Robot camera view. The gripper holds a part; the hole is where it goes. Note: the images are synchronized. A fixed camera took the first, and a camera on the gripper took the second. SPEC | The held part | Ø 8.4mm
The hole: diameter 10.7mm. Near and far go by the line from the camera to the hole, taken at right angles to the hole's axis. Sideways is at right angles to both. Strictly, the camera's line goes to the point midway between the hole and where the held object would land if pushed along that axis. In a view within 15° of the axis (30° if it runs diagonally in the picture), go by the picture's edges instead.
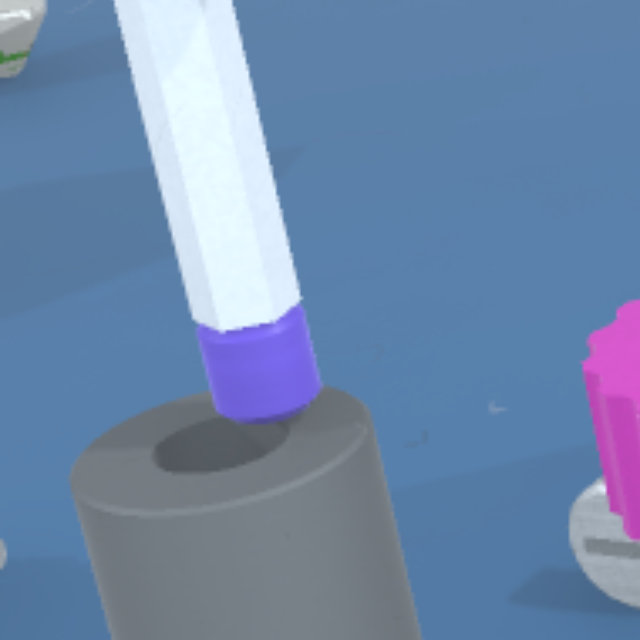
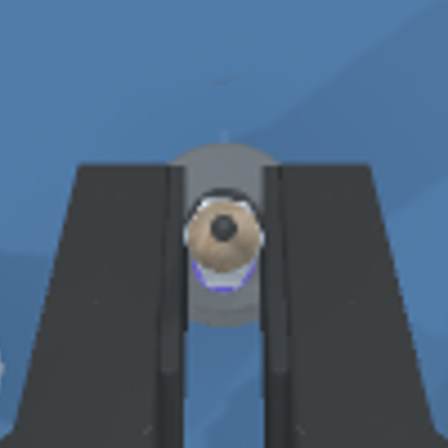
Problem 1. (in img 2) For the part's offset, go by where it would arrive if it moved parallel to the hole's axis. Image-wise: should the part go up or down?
Up
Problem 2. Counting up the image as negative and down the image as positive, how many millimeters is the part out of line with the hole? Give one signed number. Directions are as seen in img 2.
+4.9 mm
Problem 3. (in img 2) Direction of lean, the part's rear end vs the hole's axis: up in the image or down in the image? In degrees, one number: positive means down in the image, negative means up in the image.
0
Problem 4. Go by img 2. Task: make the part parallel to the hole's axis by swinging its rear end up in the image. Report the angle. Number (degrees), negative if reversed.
0
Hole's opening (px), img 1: [220, 443]
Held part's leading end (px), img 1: [270, 407]
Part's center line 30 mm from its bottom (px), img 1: [185, 53]
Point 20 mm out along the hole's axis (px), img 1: [162, 210]
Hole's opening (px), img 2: [224, 226]
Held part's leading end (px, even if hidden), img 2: [223, 261]
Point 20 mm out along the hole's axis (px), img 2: [224, 217]
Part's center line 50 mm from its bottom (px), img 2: [223, 244]
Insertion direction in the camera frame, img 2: [0.00, 0.19, 0.98]
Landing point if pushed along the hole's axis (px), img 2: [223, 262]
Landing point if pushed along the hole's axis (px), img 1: [273, 419]
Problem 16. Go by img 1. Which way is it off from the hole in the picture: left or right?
Right
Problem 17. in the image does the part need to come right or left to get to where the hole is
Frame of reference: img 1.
left
